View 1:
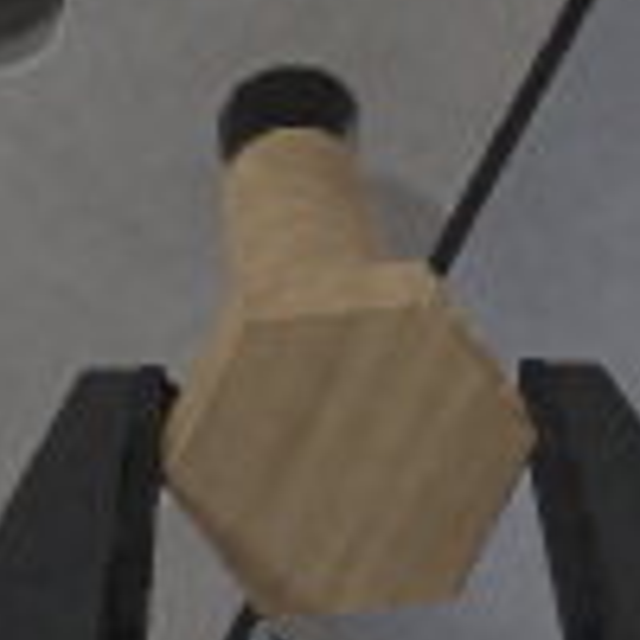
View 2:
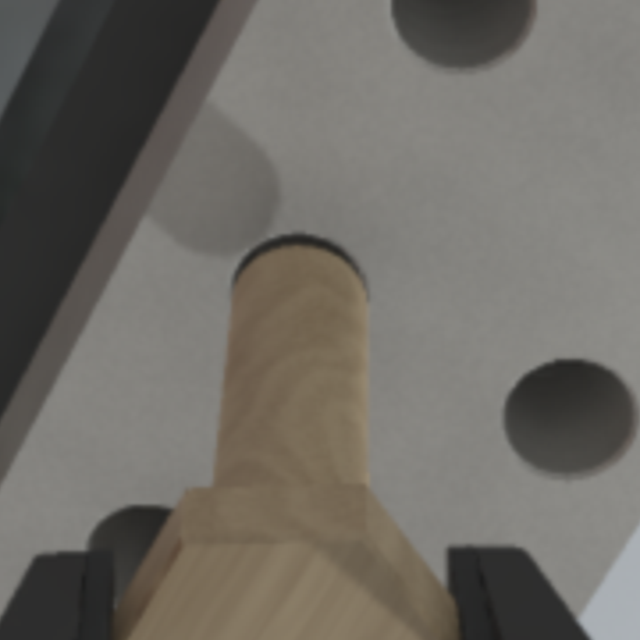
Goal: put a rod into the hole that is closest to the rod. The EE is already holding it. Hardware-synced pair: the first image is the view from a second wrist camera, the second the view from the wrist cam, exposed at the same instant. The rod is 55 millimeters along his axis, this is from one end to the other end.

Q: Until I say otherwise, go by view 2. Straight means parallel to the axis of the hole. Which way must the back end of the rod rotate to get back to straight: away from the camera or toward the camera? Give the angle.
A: Toward the camera, 3.1°
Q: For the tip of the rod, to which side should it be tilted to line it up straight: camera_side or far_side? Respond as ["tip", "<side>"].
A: ["tip", "far_side"]
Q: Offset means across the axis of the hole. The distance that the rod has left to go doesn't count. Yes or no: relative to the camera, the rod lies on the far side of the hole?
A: No
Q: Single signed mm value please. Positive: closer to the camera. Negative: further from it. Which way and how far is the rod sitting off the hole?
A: 3.1
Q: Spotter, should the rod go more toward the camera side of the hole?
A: No
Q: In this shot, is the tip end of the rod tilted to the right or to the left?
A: It's tilted to the right.
